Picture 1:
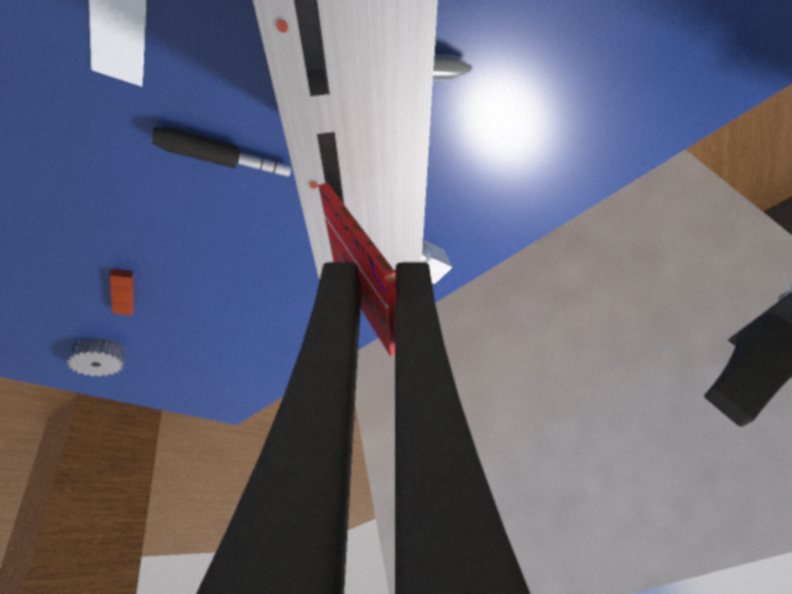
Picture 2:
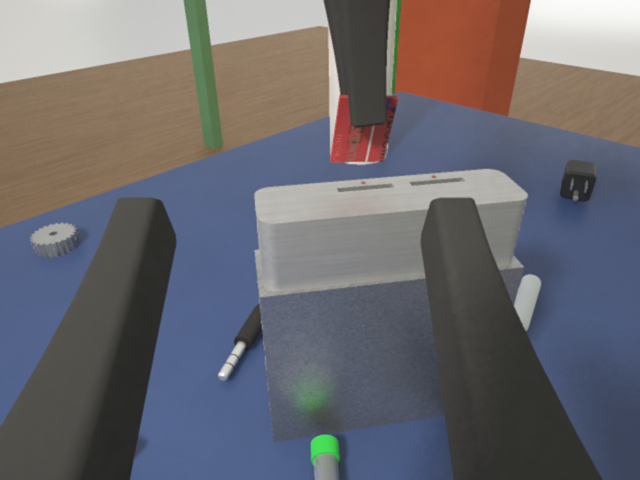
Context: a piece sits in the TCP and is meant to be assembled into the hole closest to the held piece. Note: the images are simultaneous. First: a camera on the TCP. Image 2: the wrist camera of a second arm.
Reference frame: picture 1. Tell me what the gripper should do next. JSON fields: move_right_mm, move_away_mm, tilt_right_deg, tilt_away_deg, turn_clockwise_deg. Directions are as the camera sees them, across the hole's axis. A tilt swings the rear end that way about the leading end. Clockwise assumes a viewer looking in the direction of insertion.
{"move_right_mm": 2.9, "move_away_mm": -3.8, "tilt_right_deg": -15, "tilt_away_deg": 3, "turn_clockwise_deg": 0}
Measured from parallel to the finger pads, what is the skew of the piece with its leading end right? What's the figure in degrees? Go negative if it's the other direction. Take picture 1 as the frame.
-28
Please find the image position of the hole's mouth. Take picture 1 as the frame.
x=333, y=181
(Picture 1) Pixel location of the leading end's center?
x=330, y=227
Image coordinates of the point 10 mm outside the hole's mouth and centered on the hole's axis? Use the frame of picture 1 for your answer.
x=338, y=206
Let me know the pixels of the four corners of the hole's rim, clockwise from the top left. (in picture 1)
x=316, y=133, x=334, y=131, x=346, y=220, x=331, y=223
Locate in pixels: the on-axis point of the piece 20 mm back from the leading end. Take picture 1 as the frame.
x=366, y=279
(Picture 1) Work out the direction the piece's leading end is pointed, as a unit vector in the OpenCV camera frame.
[-0.47, -0.65, 0.60]
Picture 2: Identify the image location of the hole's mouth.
x=365, y=187
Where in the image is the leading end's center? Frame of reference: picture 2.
x=356, y=160
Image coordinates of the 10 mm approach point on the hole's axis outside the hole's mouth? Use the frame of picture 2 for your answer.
x=366, y=167
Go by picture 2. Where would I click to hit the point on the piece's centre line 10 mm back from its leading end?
x=360, y=142
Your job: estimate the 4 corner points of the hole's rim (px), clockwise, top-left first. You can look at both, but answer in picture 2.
x=336, y=188, x=392, y=183, x=394, y=187, x=338, y=192
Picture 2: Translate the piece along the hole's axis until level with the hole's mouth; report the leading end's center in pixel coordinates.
x=356, y=185
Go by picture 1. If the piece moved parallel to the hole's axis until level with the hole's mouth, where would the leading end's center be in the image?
x=324, y=196
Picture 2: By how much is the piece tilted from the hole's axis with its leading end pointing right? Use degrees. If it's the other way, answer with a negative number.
-7
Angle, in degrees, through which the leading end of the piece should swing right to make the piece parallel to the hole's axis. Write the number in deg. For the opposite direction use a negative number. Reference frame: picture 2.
7
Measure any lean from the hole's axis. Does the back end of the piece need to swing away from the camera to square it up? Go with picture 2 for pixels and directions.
Yes
